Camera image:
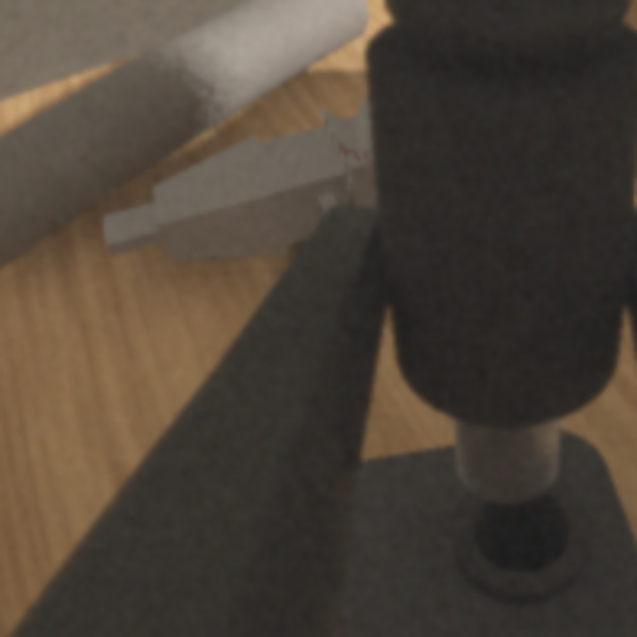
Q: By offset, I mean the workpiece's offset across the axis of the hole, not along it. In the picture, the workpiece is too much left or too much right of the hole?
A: Too much left
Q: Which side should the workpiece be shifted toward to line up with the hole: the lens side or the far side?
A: the lens side
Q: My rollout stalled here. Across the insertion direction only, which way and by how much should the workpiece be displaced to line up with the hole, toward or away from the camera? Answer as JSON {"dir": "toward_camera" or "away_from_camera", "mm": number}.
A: {"dir": "toward_camera", "mm": 3.0}
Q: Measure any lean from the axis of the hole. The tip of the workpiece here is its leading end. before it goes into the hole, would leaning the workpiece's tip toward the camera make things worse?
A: yes
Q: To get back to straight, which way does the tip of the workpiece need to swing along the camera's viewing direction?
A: Away from the camera
